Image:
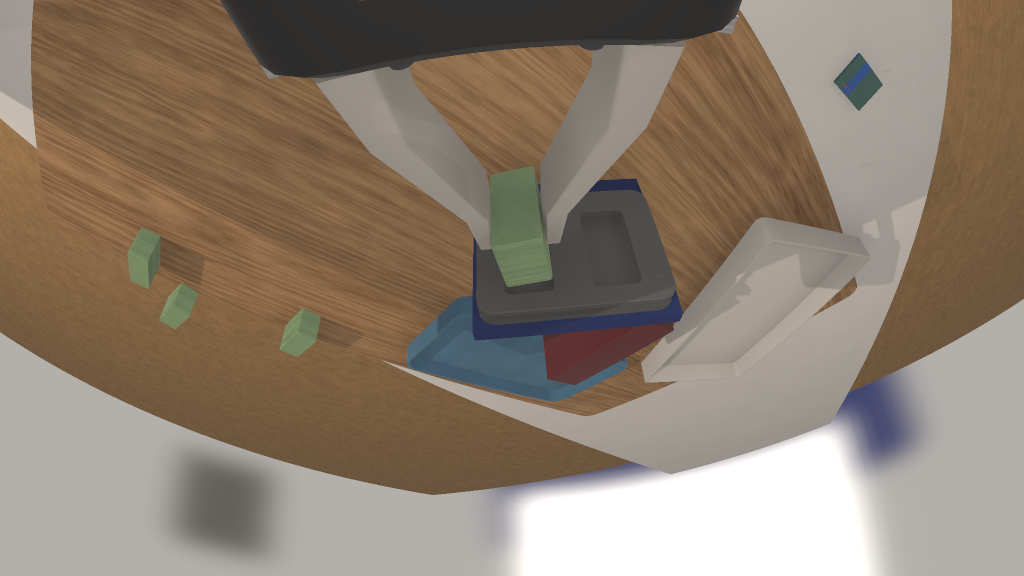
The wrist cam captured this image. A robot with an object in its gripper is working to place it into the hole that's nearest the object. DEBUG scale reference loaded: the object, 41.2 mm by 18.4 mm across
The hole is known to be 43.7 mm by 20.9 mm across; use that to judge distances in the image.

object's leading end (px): (526, 244)
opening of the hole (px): (526, 252)
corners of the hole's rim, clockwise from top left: (501, 219), (545, 215), (555, 290), (504, 294)
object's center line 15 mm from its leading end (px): (518, 219)
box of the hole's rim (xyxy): [501, 215, 555, 294]
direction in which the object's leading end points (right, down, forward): [0.21, 0.57, 0.79]
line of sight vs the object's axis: 43.6 deg
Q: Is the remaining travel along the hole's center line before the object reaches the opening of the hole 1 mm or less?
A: no
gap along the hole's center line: 10 mm
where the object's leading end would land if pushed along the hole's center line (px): (527, 259)
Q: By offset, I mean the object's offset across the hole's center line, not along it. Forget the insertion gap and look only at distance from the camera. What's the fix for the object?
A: Move it away from the camera.
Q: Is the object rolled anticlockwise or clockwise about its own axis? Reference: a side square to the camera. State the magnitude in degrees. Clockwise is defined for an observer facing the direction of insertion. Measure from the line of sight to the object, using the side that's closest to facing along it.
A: 8.6 deg clockwise
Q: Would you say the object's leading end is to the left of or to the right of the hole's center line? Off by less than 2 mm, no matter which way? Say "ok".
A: ok
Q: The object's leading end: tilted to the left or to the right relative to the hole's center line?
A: right
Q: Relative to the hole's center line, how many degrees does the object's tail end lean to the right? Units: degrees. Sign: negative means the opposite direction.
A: -8.0
